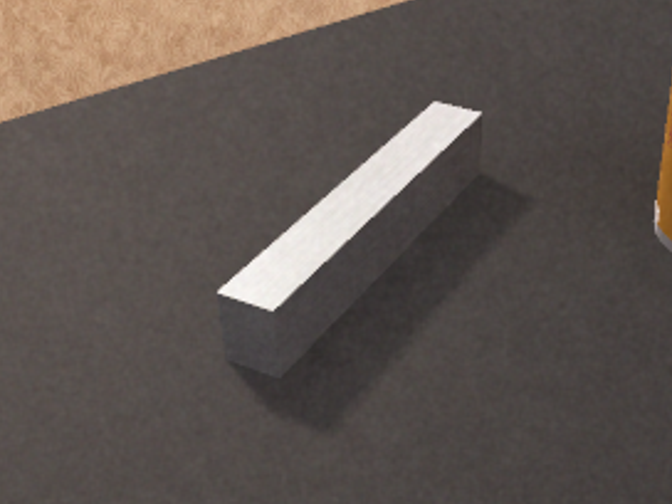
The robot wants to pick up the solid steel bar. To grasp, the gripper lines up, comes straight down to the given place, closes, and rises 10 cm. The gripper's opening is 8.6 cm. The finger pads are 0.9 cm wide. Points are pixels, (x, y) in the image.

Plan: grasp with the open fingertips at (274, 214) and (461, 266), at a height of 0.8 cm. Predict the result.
It's held firmly, and lifts cleanly.
